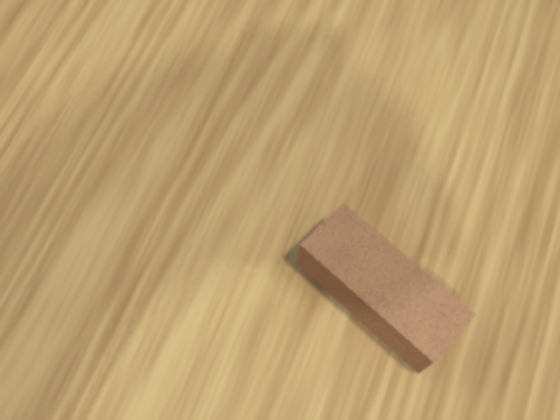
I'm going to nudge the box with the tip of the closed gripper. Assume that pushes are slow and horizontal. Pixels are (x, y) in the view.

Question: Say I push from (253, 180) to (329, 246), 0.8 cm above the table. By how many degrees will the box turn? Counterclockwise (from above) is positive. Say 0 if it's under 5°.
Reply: 0
